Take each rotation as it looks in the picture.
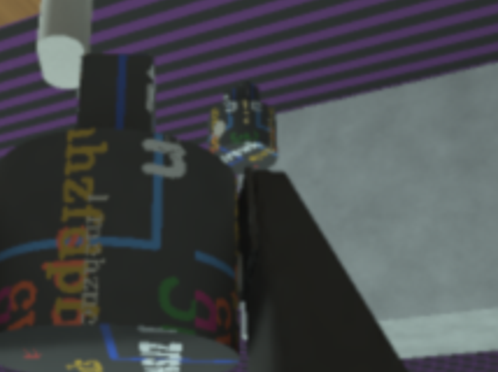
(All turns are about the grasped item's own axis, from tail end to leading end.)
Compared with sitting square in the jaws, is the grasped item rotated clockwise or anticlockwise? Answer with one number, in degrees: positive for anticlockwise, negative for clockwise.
+5
